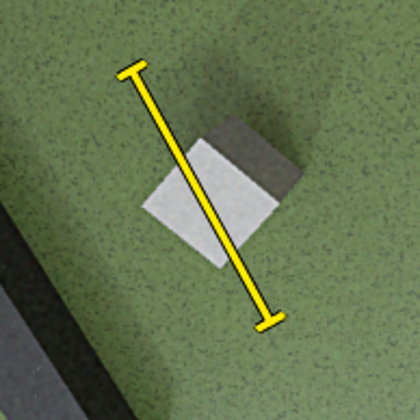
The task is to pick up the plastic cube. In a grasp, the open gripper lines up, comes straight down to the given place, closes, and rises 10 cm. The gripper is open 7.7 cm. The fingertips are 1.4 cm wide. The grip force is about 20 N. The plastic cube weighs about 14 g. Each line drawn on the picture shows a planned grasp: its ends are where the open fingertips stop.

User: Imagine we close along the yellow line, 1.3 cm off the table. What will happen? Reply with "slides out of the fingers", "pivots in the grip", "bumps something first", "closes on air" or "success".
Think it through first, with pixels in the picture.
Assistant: Open fingertips: [131, 70] and [270, 322]
Way in: clear.
The fingers overlap it by 1.2 cm from their tips.
Width at the pads: 2.9 cm
Once gripped, the pads press on it about 10° from head-on.
Weight: about 14 g
Center of mass: [227, 189], 0.7 cm horizontally from the middle of where it's gripped
The pads can hold that.
Answer: success
